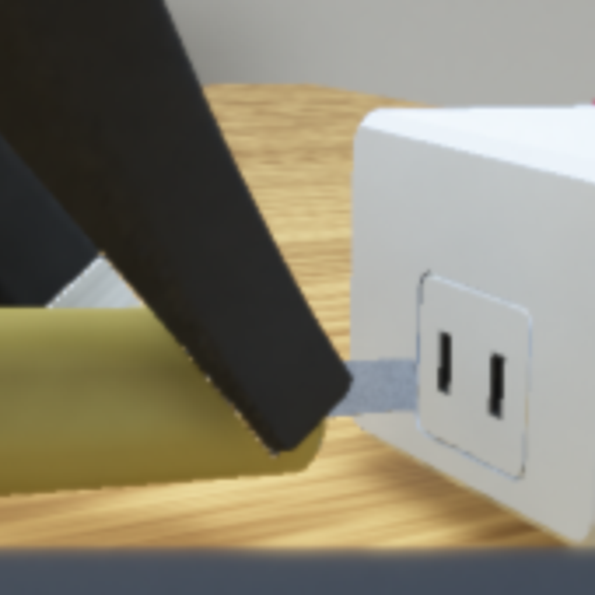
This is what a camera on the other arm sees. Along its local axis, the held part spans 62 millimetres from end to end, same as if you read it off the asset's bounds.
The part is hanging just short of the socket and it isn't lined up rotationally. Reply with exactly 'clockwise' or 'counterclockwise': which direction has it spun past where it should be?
counterclockwise
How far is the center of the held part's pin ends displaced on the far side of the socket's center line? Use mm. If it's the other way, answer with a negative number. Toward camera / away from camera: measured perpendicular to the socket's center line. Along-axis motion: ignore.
2
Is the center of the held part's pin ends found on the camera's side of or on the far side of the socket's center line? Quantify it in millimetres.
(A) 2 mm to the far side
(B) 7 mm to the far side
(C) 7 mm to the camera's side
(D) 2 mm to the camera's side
A
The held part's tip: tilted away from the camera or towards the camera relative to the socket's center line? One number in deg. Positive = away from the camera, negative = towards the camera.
5
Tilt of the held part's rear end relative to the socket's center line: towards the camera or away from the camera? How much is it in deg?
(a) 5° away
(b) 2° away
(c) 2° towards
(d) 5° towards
d
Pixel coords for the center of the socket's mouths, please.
[470, 374]
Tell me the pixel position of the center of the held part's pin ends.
[387, 387]
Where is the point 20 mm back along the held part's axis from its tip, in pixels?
[245, 394]
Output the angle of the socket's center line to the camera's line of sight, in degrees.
59
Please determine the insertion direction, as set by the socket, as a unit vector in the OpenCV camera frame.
[0.85, -0.14, 0.51]
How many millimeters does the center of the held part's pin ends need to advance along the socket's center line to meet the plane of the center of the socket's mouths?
11 mm
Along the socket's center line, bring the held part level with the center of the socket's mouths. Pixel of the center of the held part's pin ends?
[462, 379]
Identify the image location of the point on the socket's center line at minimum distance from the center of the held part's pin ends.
[394, 382]
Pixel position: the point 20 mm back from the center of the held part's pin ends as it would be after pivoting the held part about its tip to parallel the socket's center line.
[239, 403]
